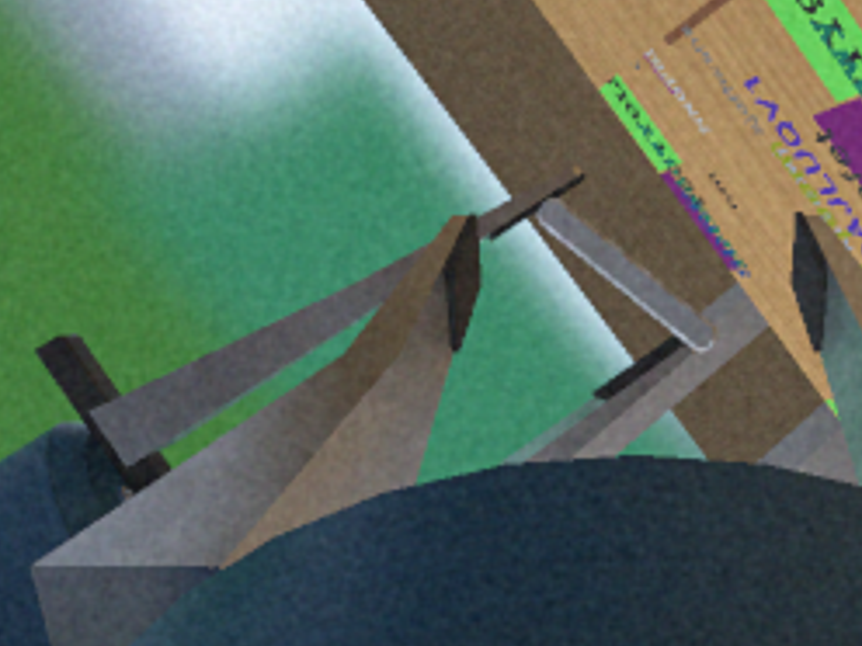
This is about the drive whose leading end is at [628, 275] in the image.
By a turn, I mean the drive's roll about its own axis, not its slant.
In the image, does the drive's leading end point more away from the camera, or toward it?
toward
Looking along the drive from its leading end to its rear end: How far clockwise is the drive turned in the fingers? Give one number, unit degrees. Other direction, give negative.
-17
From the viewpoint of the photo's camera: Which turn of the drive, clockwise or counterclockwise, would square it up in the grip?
clockwise
